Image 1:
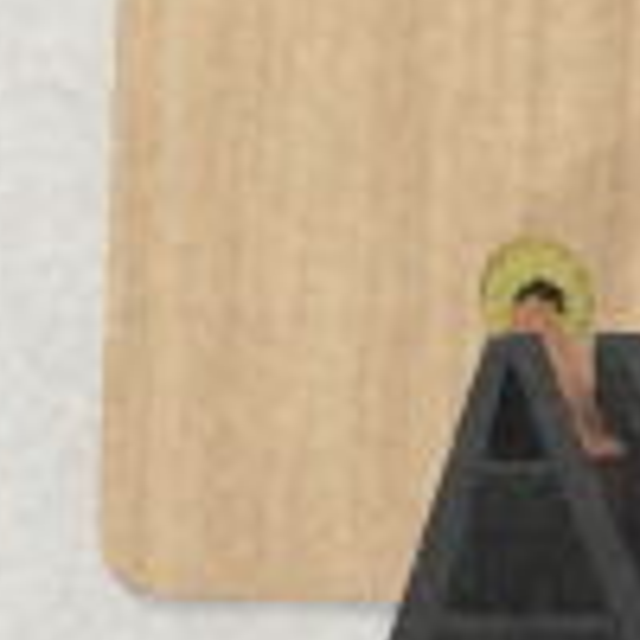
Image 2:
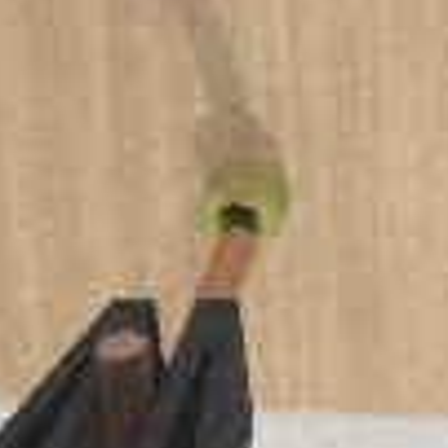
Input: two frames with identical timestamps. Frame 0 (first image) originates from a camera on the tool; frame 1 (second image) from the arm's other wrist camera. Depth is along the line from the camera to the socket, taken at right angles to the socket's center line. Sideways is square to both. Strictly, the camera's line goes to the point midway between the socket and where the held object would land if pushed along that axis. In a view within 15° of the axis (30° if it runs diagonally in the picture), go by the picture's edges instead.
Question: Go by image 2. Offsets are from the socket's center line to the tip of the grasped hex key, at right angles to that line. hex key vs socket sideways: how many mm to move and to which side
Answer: 0.9 mm, left

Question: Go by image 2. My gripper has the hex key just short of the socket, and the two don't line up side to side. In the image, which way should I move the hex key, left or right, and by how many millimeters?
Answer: Left, 0.9 mm

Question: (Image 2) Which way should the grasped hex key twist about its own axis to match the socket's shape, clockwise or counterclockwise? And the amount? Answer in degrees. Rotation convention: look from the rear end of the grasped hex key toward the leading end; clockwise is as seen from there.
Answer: Can't tell exactly from this view: probably between 15° clockwise and 15° counterclockwise. A closer look or another angle would help.
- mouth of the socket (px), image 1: (540, 306)
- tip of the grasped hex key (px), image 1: (532, 319)
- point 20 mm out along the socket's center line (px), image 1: (571, 386)
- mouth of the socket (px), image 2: (237, 222)
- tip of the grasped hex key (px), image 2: (240, 241)
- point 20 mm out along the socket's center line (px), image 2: (188, 340)
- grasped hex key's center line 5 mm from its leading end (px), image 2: (228, 269)
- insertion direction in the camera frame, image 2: [0.00, -0.42, 0.91]
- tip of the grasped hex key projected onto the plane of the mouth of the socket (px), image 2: (247, 222)
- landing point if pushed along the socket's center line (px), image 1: (527, 306)
